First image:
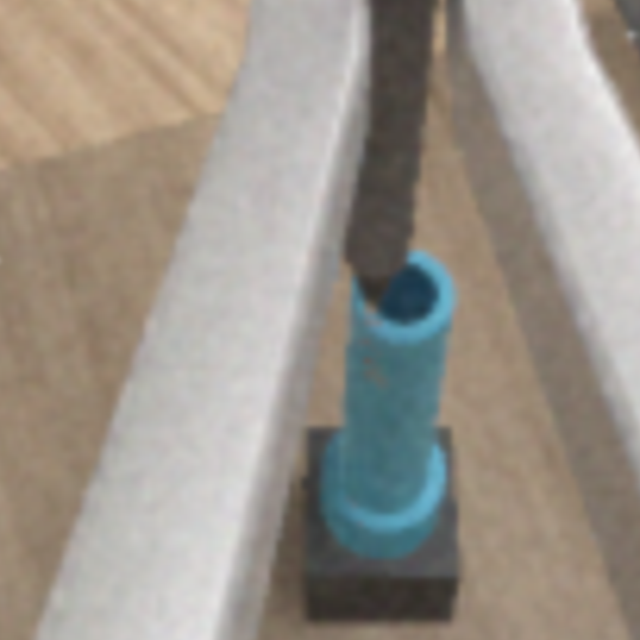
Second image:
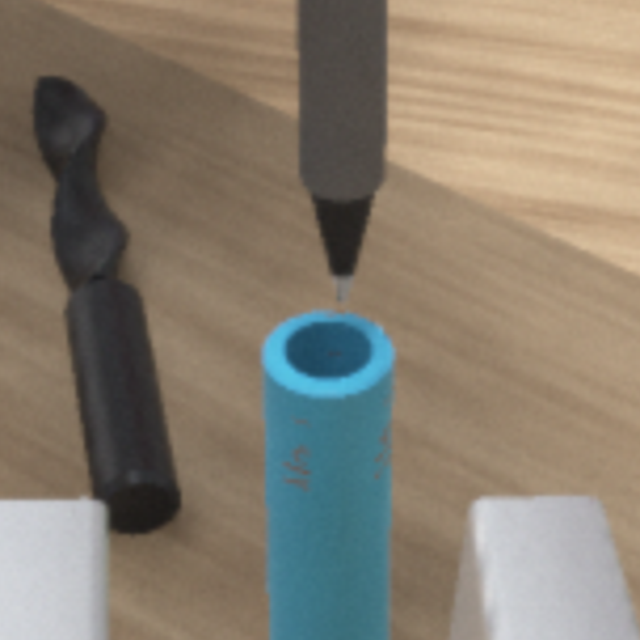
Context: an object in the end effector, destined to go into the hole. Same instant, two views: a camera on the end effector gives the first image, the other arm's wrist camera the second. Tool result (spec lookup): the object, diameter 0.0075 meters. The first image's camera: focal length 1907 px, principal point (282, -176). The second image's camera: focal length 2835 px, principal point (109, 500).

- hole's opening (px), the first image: (402, 292)
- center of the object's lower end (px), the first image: (369, 312)
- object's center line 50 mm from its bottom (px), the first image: (392, 38)
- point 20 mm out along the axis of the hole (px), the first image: (412, 195)
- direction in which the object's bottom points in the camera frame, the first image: [-0.01, 0.68, 0.73]
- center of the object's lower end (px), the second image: (342, 301)
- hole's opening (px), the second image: (328, 350)
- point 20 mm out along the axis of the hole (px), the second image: (327, 167)
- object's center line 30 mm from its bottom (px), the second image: (342, 18)
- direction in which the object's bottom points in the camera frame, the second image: [0.06, 0.72, 0.69]
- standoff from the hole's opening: 1.5 mm
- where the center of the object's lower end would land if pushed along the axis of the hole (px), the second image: (342, 314)
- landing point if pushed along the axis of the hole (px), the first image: (369, 319)
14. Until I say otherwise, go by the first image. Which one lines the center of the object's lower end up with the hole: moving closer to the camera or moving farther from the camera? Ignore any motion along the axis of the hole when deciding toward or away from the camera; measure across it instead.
farther
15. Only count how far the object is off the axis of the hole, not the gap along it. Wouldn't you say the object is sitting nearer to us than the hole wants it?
Yes
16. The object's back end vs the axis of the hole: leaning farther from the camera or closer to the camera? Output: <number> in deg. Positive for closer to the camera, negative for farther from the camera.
0
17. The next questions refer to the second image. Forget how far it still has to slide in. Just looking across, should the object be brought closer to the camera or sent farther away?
closer
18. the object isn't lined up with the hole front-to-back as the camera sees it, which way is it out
back, away from the camera
